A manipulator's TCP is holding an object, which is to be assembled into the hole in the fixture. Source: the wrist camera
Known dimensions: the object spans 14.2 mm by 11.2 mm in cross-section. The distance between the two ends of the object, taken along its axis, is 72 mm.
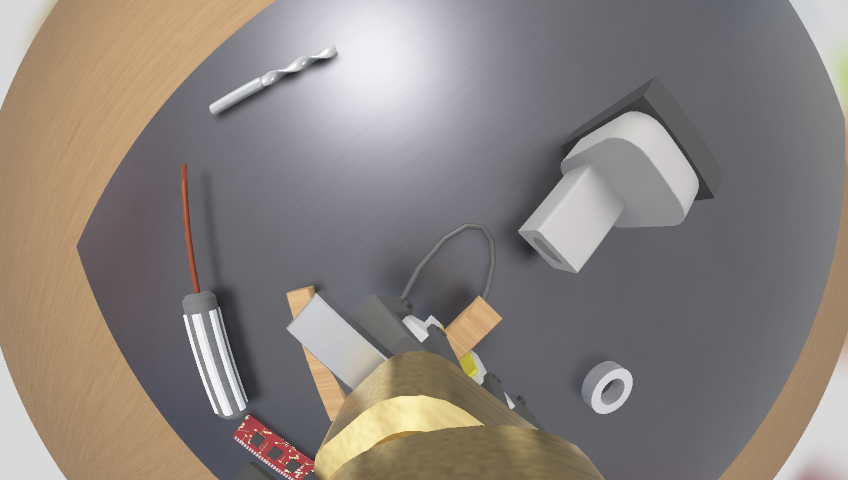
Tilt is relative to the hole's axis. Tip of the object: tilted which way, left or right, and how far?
2° to the right
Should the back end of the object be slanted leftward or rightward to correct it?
It should be slanted rightward.
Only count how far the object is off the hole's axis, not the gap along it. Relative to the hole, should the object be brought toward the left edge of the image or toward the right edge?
It should be brought toward the right edge.
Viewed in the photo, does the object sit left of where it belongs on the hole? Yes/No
Yes
